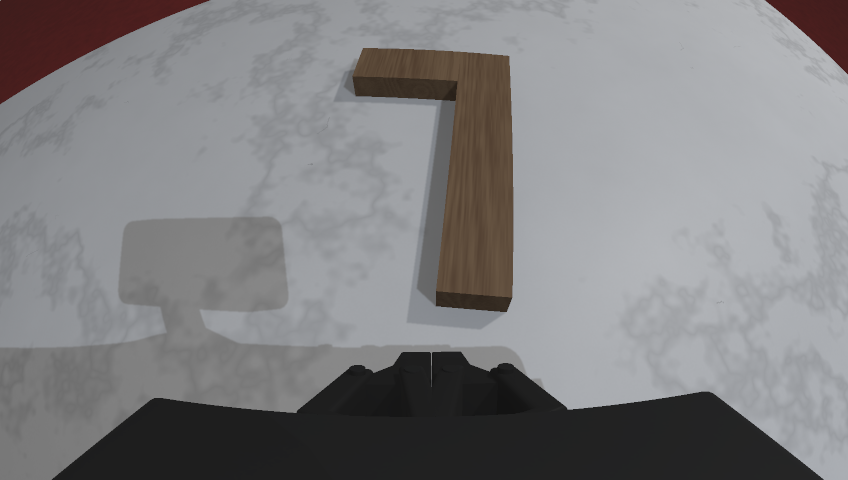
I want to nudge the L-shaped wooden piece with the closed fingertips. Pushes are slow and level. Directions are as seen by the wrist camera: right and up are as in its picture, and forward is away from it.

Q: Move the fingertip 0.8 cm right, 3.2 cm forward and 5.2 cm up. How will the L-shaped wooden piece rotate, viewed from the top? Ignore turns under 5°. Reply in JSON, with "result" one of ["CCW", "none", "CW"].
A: {"result": "none"}

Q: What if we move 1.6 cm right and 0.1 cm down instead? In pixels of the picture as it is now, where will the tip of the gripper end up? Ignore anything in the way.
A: [480, 377]

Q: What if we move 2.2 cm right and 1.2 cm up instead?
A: [501, 338]

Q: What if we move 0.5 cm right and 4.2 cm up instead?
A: [446, 244]

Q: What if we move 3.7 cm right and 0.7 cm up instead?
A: [545, 353]
